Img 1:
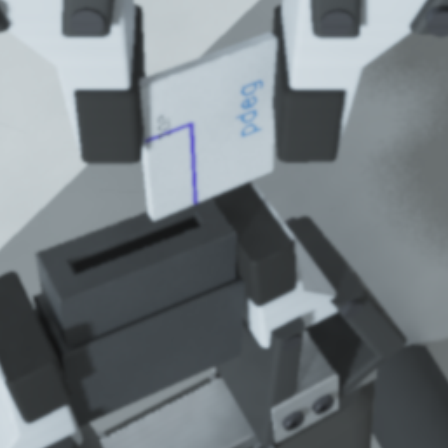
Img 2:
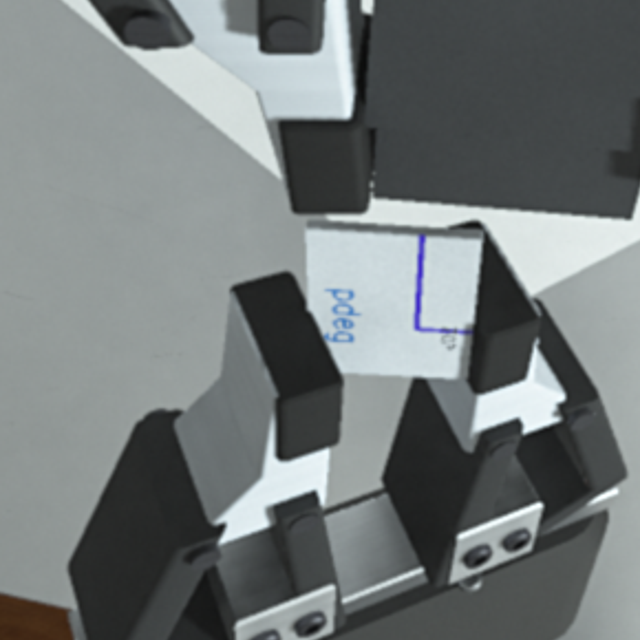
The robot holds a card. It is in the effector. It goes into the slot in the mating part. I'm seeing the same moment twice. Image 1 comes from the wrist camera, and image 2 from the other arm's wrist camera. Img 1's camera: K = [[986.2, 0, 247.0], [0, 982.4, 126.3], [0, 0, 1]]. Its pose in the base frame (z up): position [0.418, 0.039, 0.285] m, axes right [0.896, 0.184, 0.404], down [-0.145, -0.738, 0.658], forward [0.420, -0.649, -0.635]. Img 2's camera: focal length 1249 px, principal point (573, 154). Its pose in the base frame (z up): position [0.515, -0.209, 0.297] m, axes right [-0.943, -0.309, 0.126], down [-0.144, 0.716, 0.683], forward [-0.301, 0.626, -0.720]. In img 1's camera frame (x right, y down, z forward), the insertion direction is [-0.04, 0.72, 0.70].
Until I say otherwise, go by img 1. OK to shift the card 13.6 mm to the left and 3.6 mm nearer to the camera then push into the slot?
No. Tilt the card's rear end 2 degrees to the right, pivoting on its leading end. Then make that move, and push it straight in.

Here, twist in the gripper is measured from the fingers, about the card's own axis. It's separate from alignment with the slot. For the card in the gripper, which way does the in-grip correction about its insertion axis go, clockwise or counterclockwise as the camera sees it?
clockwise
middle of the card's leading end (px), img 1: (211, 192)
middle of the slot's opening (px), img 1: (137, 242)
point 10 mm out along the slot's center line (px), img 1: (134, 206)
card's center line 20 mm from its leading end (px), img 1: (209, 113)
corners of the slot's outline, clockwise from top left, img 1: (70, 261), (194, 214), (200, 223), (76, 271)
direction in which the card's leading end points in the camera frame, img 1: [-0.01, 0.70, 0.71]
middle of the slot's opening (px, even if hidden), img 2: (503, 178)
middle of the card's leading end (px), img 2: (395, 229)
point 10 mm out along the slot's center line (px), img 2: (494, 228)
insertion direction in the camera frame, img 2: [0.16, -0.72, -0.67]
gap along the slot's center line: 9.2 mm
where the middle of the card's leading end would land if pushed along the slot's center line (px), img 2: (399, 182)
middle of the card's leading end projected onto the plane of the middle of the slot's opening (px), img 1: (210, 225)
